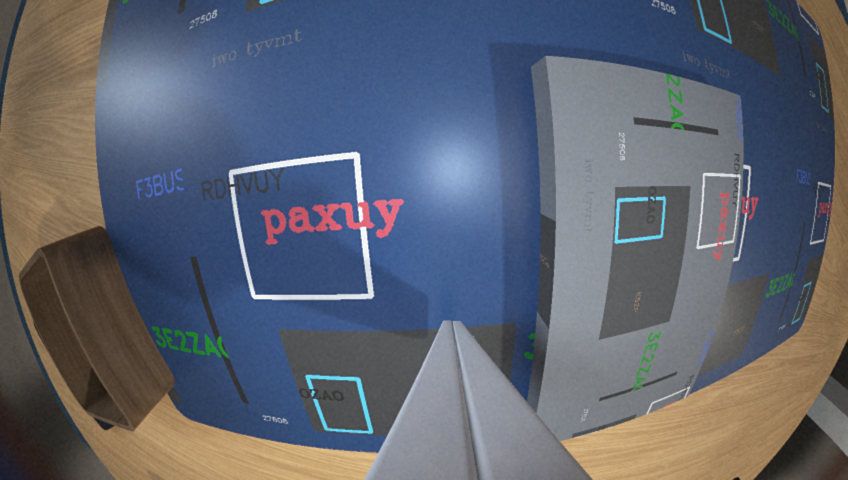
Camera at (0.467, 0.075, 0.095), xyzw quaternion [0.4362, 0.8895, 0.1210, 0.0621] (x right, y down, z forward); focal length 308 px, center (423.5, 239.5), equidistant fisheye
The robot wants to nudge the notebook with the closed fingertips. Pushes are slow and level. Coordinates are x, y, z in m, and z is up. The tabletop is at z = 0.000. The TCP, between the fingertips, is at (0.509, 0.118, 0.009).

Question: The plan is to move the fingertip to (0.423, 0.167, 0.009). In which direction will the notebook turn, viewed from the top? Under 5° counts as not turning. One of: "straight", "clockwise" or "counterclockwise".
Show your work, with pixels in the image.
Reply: The push goes from (449, 341) to (685, 233).
In the image, it goes mostly right.
The center of mass is at (653, 279).
The push's line passes above the center of mass.
Pushing right, above the center of mass, turns it clockwise.
Answer: clockwise
